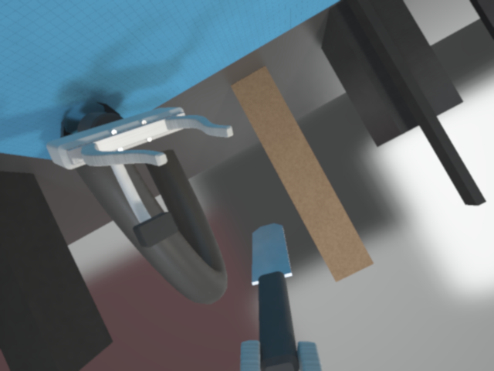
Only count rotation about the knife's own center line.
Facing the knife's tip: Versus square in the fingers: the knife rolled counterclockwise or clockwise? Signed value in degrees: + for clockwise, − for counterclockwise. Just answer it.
17
